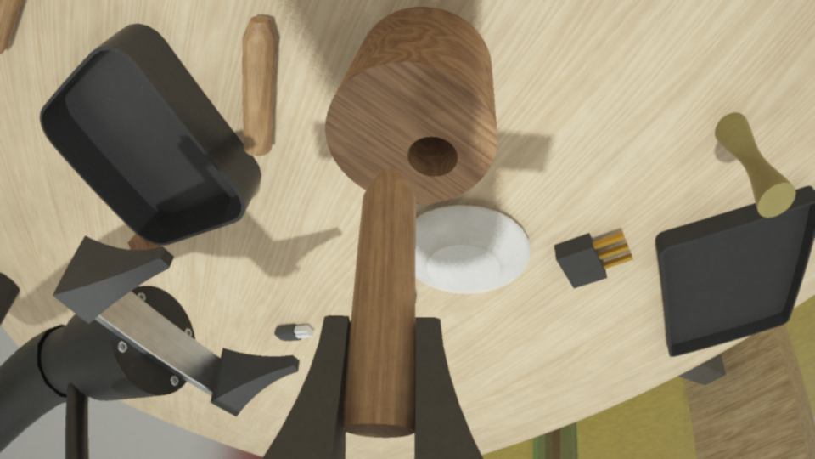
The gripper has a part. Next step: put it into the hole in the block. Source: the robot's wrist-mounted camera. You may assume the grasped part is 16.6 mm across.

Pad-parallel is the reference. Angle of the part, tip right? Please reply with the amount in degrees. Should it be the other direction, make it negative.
0

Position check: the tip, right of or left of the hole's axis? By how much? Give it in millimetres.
left, 13 mm

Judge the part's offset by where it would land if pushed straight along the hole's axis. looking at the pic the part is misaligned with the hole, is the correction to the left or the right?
to the right

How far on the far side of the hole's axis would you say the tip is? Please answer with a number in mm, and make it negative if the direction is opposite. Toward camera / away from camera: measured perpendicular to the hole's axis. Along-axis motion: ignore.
-9

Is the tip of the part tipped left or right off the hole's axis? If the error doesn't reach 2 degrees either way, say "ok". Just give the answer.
left

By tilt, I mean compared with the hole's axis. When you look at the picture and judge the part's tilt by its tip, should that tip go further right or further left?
The tip should go further right.

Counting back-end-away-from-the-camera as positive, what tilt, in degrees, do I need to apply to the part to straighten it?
-4 degrees

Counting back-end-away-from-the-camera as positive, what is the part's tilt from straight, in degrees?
4 degrees

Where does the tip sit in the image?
(390, 178)

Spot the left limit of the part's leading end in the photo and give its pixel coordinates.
(376, 176)

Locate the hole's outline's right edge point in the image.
(457, 161)

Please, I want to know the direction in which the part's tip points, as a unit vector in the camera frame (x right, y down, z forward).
[0.01, -0.79, 0.62]

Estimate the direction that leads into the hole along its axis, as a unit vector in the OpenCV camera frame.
[0.12, -0.73, 0.68]

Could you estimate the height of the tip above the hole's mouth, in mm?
27 mm

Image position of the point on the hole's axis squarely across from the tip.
(426, 204)

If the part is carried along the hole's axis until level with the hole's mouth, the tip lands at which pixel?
(401, 132)
